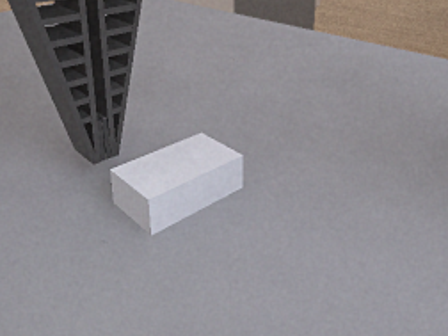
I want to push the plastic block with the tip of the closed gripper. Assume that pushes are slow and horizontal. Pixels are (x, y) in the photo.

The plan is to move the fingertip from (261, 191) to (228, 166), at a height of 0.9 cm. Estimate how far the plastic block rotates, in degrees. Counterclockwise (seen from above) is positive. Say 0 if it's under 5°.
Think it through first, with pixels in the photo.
In the photo, it goes mostly left.
The center of mass is at (178, 178).
The push's line passes above the center of mass.
Pushing left, above the center of mass, turns it counterclockwise.
Answer: 27
